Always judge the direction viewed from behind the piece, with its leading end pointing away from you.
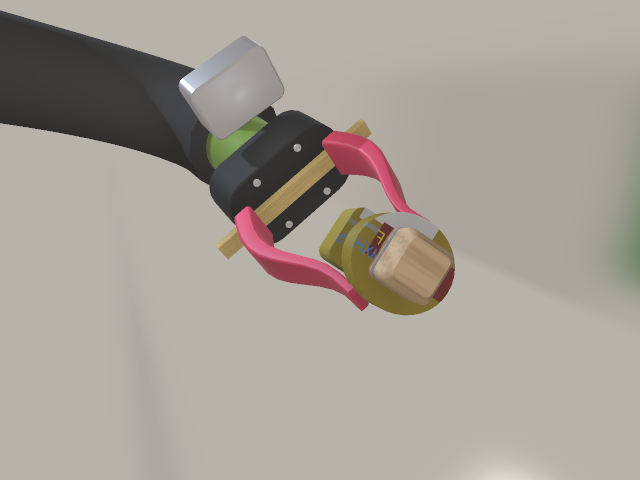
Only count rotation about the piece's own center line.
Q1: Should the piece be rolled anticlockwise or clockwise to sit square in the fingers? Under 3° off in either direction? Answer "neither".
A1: anticlockwise
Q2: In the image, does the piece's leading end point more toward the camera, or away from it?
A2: toward
